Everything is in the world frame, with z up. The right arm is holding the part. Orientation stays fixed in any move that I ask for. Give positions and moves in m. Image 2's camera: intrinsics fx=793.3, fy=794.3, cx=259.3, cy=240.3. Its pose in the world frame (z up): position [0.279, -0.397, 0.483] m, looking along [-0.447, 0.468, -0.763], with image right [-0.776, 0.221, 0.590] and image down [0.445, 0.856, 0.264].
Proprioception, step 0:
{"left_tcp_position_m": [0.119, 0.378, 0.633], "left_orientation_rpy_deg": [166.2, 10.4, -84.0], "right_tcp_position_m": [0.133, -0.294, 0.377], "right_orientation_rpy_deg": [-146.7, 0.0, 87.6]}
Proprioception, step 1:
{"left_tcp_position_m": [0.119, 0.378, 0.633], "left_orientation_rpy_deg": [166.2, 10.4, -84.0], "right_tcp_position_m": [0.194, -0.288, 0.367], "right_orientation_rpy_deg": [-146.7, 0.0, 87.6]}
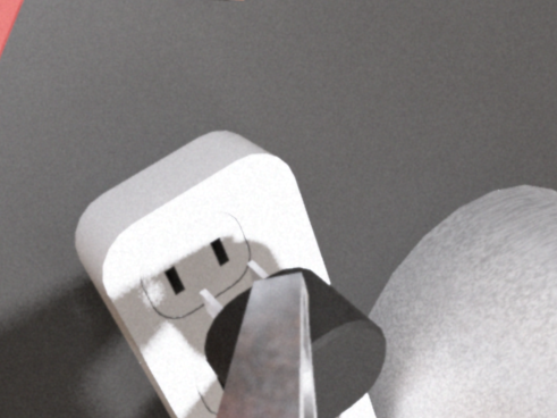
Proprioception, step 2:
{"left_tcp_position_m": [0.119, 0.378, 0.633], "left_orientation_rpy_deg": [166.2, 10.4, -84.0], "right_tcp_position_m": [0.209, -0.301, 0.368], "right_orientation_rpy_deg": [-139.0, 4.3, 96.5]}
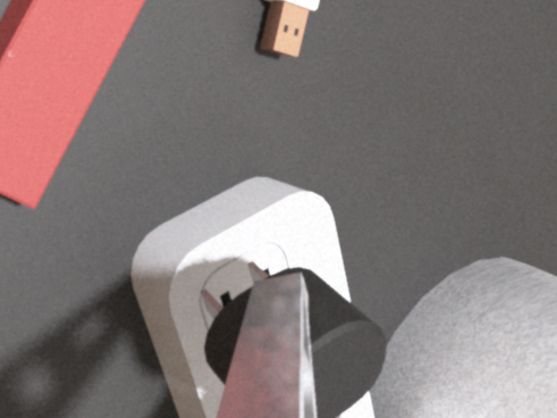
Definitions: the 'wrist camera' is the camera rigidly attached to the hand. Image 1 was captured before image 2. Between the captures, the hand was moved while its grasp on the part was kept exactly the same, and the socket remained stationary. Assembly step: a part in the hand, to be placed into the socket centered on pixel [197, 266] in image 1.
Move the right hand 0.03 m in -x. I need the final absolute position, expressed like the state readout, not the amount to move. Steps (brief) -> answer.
Now at [0.209, -0.301, 0.368]
Move by [-0.030, 0.000, 0.000]
x: 0.209 - 0.030 = 0.179
y: -0.301 + 0.000 = -0.301
z: 0.368 + 0.000 = 0.368
=> [0.179, -0.301, 0.368]
